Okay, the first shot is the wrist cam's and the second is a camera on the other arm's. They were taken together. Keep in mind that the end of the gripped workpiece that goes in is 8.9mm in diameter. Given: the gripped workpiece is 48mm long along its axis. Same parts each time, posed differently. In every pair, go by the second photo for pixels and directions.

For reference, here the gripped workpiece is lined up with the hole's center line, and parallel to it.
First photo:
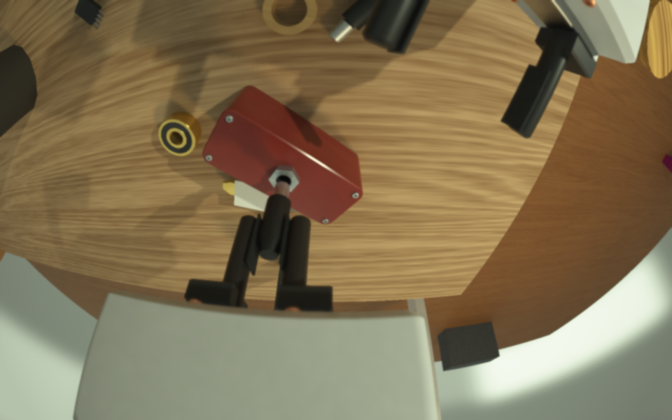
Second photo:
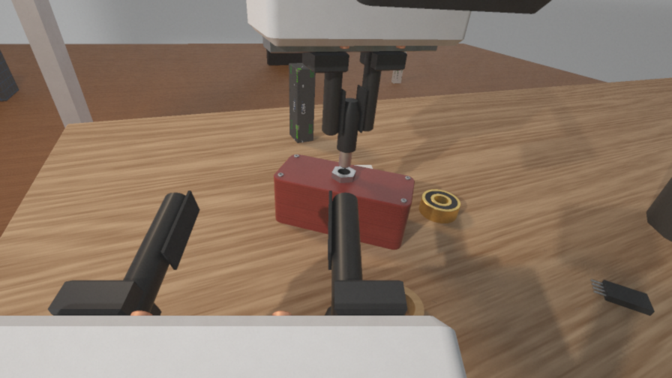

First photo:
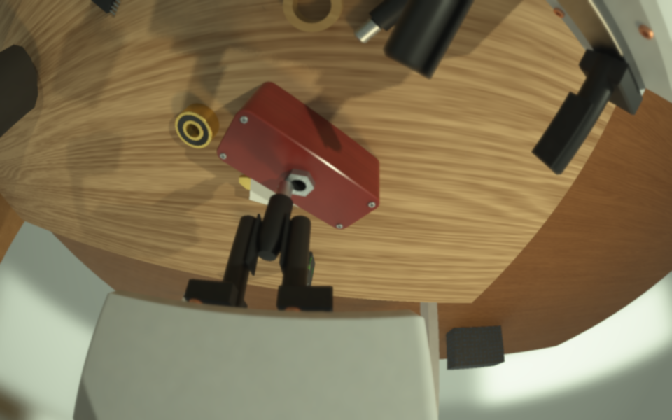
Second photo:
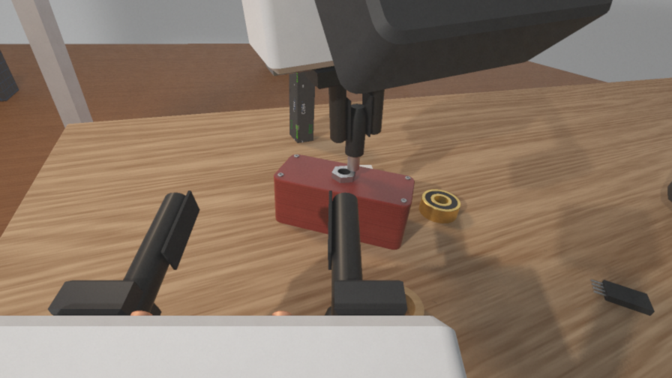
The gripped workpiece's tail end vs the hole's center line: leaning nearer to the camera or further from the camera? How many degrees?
2° nearer
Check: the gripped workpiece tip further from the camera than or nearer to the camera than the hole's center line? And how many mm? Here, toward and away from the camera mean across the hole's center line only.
2.6 mm further
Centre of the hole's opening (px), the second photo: x=344, y=171
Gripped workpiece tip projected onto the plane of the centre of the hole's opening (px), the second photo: x=353, y=170

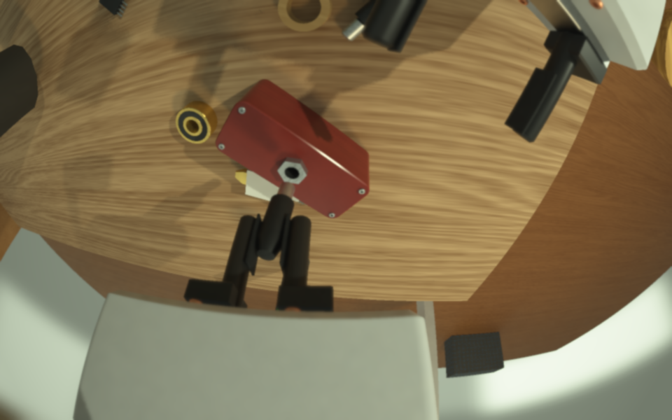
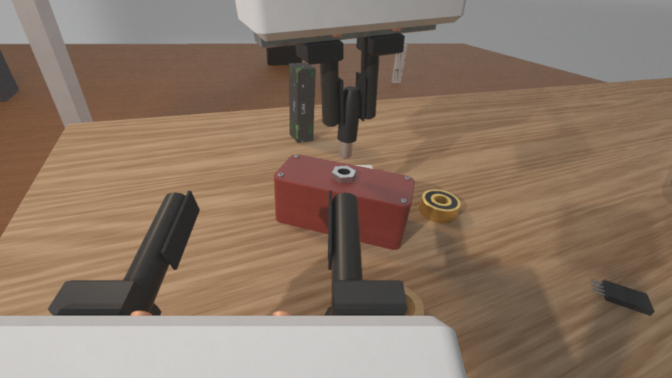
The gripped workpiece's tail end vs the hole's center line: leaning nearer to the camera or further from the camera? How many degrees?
0°
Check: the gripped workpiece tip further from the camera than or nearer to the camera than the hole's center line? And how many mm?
0.1 mm nearer
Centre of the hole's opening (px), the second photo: x=344, y=171
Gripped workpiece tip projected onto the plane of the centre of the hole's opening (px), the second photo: x=343, y=171

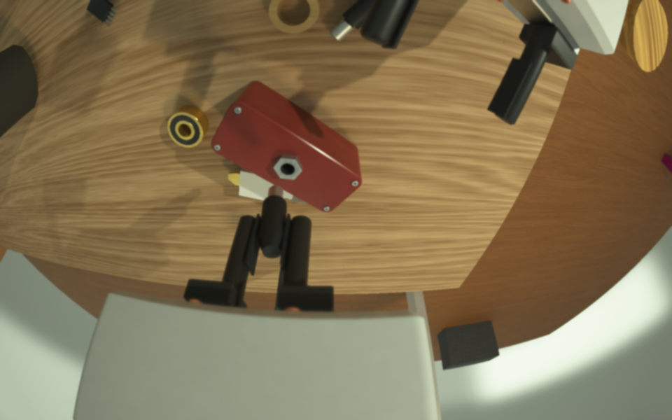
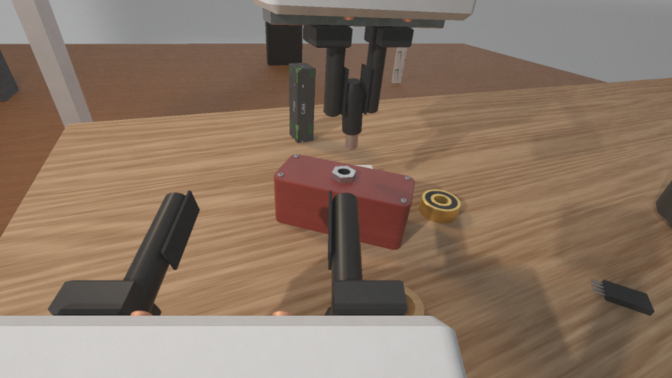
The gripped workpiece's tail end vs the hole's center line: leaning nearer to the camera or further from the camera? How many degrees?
9° nearer
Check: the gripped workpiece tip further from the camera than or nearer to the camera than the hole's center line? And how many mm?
3.8 mm further
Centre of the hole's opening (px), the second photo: x=344, y=171
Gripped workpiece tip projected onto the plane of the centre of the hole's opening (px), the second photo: x=349, y=169
